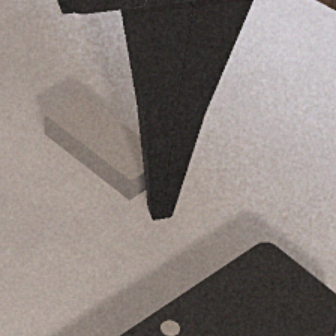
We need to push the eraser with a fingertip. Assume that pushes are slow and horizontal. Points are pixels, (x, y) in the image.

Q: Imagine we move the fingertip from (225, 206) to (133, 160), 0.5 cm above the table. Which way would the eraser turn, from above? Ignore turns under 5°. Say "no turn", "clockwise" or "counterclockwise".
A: no turn
